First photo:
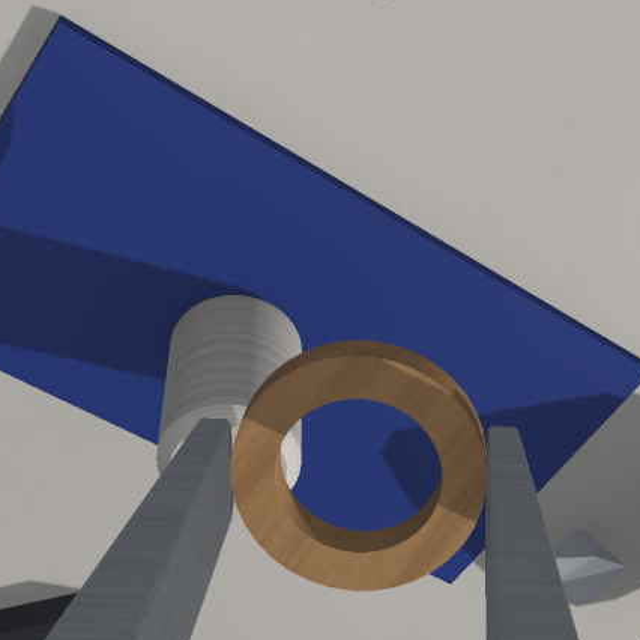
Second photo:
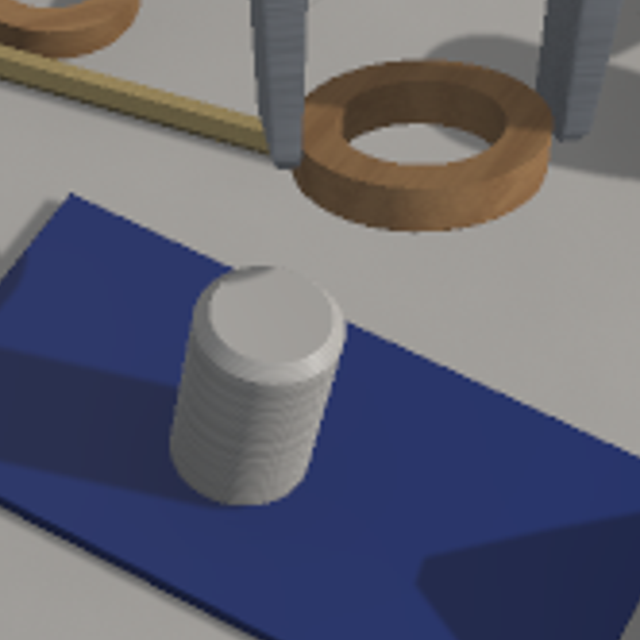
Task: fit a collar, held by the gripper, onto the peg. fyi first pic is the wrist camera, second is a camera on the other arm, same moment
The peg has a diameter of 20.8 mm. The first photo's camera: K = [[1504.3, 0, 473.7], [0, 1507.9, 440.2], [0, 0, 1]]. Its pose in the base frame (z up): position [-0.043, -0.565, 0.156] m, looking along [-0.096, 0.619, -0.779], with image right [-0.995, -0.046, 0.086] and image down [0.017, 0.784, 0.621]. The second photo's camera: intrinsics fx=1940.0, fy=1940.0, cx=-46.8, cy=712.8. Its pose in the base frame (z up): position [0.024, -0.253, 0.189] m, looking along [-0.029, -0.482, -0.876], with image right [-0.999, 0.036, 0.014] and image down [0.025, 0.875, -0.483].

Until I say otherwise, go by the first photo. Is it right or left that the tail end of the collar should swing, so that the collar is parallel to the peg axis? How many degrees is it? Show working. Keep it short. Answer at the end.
Leading end at [362, 457]
10 mm back along its center line: [356, 488]
If it were straight, that would be at [364, 507]
The difference has a component of 8.5 px left
At about 7.87 px/mm, that's 8.5 / 7.87 = 1.1 mm
Its tail end leans asin(1.1 / 10) = 6° that way, so its leading end points right
So: 6° right
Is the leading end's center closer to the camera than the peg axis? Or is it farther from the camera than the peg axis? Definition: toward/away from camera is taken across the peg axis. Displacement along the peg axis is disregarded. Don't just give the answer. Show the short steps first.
The first photo: leading end at [362, 457], peg at [228, 470]
The second photo: leading end at [417, 165], peg at [271, 314]
Let g be the gap along the axis, d the offset away from the first photo's camera, and s the offset to the right in the first photo
s ≈ 18.3 mm
In the first photo it looks -2.7 mm out along the axis: 0.64 g + 0.77 d - 0.05 s = -2.7
In the second photo it looks 22.7 mm out along the axis: 0.66 g - 0.72 d + 0.19 s = 22.7
Solving: g = 13.9 mm, d = -13.9 mm
So: Closer
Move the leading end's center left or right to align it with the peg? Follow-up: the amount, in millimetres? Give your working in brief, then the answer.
Leading end at [362, 457], peg at [228, 470]
Gap along the axis ≈ 13.9 mm
Pushed straight on, it lands at [359, 395]
Its miss has a component of 129.8 px right
Scale that way ≈ 7.08 px/mm
Offset = 129.8 / 7.08 = 18.3 mm
So: 18.3 mm left
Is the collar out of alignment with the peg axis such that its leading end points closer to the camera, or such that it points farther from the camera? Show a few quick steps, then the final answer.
If it were straight, the collar would be seen about 39° from end-on
It's seen about 24° from end-on
Its tail end leans 39 - 24 = 15° closer to the camera, so its leading end points farther from the camera
So: Farther
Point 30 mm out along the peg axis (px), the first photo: [218, 618]
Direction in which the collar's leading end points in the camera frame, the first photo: [0.00, -0.38, 0.92]
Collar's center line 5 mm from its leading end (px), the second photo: [420, 131]
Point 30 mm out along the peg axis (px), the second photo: [310, 151]
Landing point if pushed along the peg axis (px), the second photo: [395, 238]
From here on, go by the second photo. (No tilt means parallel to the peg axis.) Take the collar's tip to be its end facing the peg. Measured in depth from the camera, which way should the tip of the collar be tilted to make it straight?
Away from the camera
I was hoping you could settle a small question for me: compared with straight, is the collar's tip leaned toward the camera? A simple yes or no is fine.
Yes
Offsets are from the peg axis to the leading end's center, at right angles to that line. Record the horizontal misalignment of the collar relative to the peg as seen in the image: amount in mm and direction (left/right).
13.6 mm right
